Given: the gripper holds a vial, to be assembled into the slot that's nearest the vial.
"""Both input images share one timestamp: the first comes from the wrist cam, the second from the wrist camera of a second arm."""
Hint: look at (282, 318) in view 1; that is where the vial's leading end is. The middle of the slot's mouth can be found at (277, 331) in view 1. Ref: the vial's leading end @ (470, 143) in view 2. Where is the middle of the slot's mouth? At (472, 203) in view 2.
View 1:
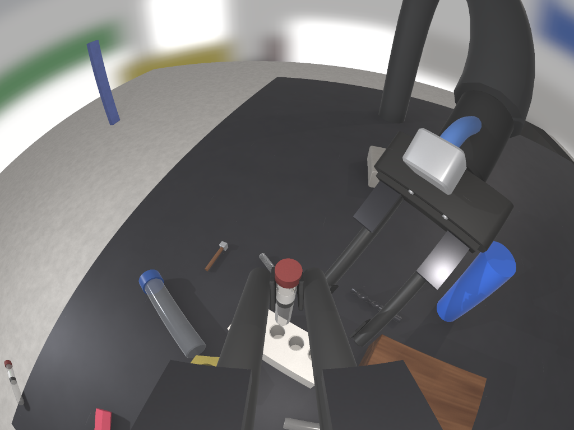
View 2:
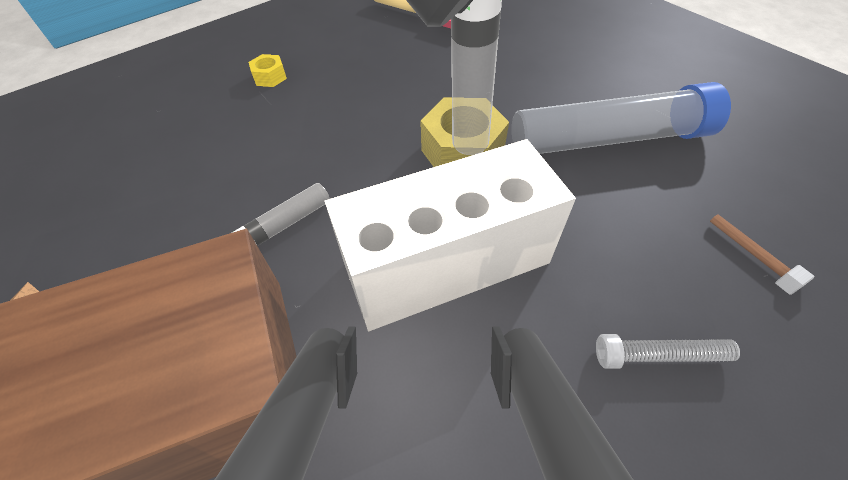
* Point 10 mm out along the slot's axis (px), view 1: (277, 327)
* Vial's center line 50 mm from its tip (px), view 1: (286, 287)
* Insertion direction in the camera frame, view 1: [0.00, 0.69, 0.72]
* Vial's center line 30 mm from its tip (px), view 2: (474, 48)
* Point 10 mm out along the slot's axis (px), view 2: (474, 184)
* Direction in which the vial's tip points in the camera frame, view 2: [0.06, 0.55, 0.83]
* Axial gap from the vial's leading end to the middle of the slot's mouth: 31 mm
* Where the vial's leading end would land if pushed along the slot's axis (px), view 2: (464, 211)
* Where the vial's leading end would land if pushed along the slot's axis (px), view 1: (283, 331)

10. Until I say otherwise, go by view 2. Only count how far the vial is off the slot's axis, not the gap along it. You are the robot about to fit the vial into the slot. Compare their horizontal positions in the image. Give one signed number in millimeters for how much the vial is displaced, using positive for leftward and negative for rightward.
+2 mm

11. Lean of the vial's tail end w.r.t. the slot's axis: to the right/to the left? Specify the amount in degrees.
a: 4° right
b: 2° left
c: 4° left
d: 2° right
b

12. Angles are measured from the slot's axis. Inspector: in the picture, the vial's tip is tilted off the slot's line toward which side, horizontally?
Right

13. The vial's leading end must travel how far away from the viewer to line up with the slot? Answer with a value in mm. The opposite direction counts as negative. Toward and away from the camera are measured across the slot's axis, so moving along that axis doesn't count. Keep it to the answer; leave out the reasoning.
4

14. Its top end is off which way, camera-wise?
Toward the camera.

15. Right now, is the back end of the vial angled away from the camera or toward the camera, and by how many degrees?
Toward the camera, 2 degrees

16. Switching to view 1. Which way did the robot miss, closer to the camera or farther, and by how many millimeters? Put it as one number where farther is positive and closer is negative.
-1 mm

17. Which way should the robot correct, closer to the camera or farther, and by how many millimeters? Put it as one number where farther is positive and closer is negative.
+1 mm
